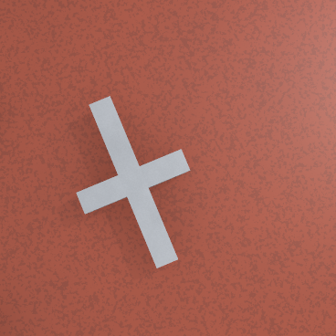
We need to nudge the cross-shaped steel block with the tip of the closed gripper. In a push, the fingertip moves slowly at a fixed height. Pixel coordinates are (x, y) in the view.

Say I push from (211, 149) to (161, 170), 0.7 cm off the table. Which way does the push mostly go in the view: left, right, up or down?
left

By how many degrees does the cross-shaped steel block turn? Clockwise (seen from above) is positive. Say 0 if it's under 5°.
0
